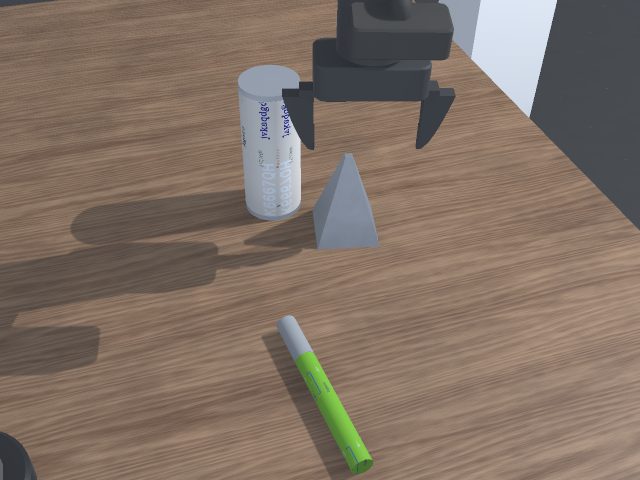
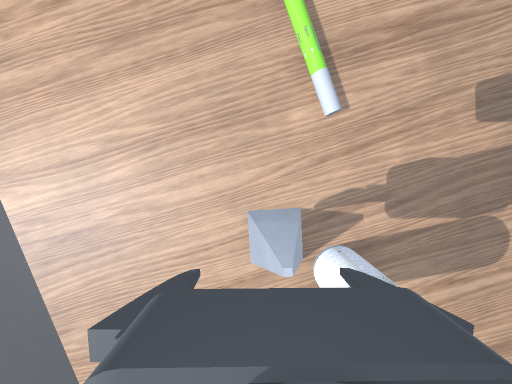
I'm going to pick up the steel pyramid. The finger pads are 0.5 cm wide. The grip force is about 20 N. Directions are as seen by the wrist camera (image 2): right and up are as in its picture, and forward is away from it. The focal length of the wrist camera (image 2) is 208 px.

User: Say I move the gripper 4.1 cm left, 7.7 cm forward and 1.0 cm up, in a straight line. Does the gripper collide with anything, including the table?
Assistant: Yes

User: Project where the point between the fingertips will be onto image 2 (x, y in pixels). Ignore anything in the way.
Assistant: (223, 231)

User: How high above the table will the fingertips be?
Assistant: 1.7 cm
